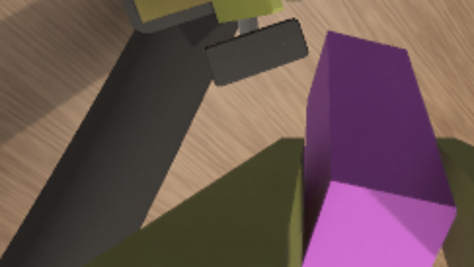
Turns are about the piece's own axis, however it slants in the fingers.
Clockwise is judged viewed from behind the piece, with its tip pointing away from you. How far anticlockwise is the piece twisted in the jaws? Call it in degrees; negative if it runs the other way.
-15
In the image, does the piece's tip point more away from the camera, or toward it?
away
